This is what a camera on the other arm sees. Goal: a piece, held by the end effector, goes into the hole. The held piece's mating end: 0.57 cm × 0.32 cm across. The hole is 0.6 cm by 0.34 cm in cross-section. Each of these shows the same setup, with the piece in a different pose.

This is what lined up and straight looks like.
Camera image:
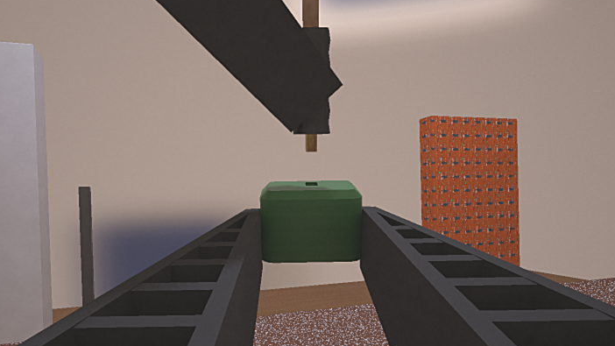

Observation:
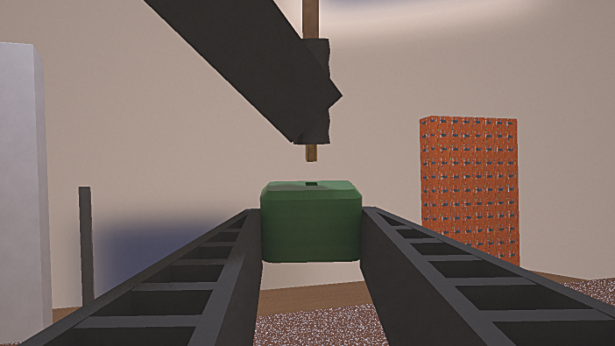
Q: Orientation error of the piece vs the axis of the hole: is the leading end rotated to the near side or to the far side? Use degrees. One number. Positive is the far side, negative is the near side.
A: 0

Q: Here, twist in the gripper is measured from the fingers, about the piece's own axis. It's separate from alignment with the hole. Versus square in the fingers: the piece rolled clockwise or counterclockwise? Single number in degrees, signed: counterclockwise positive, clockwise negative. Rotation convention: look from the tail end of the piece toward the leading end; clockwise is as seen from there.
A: 0

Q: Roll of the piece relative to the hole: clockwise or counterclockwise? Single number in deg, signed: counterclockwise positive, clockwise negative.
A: 0

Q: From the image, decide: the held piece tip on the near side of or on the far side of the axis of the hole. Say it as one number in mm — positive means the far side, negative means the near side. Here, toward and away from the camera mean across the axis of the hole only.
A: -0.1
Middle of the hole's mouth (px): (311, 183)
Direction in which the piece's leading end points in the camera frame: [0.02, 0.97, 0.23]
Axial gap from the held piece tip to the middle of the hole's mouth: 6.7 mm

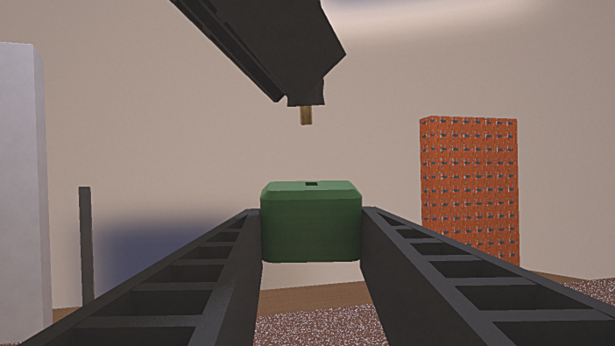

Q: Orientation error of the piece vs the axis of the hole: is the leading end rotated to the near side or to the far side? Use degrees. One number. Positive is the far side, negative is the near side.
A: 0

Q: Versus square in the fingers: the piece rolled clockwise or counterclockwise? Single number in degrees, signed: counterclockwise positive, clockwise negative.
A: -17

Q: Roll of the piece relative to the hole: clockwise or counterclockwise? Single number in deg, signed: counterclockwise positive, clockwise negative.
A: 1

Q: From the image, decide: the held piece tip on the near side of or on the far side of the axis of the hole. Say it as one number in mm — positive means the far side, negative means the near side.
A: -0.3
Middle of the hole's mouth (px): (311, 183)
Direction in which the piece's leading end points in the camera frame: [0.06, 0.97, 0.23]
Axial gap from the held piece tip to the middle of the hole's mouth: 16.8 mm

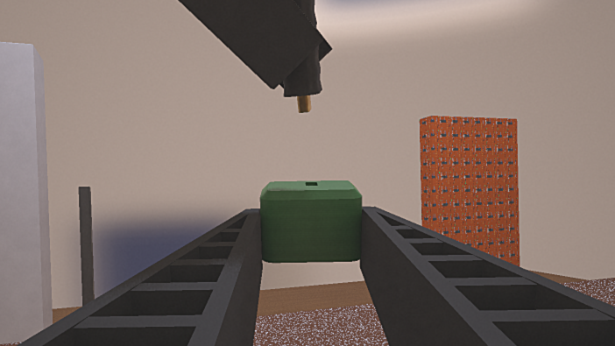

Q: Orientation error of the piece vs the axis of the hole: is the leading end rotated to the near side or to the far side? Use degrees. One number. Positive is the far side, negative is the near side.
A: 8

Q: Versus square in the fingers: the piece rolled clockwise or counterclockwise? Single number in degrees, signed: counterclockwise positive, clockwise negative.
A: 1

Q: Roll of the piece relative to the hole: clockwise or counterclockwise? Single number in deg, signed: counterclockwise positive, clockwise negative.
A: -11

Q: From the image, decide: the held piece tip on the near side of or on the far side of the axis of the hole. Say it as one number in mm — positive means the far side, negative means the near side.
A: 4.1
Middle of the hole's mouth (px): (311, 183)
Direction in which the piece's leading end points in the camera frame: [0.11, 0.93, 0.36]
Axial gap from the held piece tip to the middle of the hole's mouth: 20.4 mm

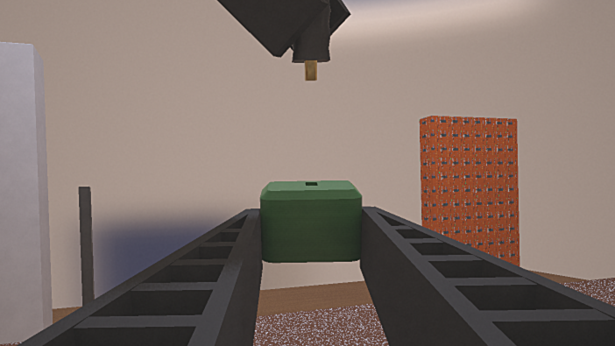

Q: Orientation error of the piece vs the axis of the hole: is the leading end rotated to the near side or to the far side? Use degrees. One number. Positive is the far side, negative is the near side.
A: 0

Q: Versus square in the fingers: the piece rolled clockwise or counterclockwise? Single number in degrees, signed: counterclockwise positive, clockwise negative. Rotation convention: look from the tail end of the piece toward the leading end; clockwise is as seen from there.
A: 27

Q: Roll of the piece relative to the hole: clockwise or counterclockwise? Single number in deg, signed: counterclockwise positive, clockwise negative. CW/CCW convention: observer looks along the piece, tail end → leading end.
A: 0

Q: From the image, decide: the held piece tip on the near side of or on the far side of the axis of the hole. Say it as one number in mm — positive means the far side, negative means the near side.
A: 0.0
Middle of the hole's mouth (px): (311, 183)
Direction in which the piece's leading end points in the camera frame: [0.02, 0.97, 0.24]
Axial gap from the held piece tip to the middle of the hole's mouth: 28.5 mm

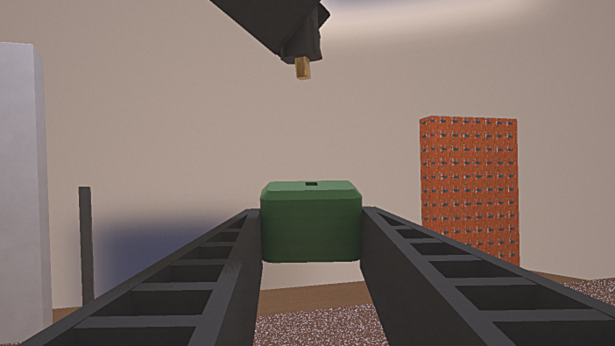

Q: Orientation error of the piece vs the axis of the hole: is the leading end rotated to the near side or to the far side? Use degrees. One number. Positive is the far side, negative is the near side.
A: -6

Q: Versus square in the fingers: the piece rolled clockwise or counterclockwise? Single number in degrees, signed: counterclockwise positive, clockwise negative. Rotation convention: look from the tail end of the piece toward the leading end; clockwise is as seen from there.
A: -1

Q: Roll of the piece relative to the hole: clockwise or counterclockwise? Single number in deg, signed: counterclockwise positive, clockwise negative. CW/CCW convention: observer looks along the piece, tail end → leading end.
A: -14

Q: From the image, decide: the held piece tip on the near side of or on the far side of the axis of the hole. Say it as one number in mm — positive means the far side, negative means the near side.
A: -0.7
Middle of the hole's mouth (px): (311, 183)
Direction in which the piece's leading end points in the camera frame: [0.11, 0.99, 0.12]
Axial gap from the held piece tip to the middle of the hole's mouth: 29.1 mm

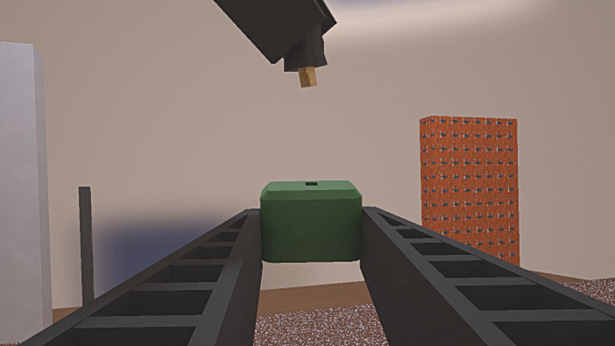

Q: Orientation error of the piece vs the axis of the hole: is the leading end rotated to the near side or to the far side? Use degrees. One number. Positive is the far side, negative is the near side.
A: -1

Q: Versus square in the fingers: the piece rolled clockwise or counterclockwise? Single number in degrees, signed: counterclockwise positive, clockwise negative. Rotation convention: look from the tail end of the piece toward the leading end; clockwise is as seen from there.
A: -10

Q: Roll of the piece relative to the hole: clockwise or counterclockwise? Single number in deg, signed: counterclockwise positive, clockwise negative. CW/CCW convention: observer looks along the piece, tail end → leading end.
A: -25

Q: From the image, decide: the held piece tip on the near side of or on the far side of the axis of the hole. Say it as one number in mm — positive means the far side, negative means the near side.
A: 3.4
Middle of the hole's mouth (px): (311, 183)
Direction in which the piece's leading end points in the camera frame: [0.18, 0.96, 0.20]
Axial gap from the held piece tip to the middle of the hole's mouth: 27.0 mm

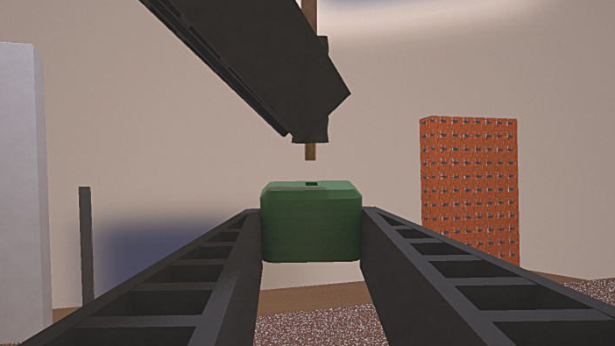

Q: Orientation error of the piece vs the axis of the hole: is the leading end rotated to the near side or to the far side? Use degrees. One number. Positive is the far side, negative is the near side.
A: 0

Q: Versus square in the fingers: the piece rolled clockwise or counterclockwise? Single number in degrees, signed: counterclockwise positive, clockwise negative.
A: -20

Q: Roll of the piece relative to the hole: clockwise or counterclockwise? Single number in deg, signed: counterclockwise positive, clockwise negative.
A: -5

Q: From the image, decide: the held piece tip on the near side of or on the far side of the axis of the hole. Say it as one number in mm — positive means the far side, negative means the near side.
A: -1.6
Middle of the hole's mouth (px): (311, 183)
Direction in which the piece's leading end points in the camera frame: [0.02, 0.97, 0.23]
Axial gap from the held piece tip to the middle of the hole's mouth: 7.2 mm
